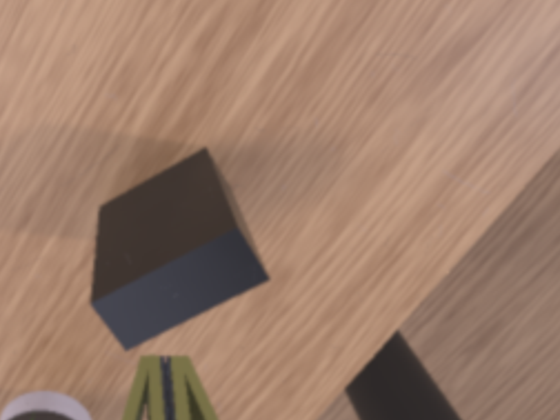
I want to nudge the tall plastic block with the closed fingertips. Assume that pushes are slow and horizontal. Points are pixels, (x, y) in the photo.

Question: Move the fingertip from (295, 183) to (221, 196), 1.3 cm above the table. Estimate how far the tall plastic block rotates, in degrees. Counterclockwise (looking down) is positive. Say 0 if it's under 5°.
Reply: 0
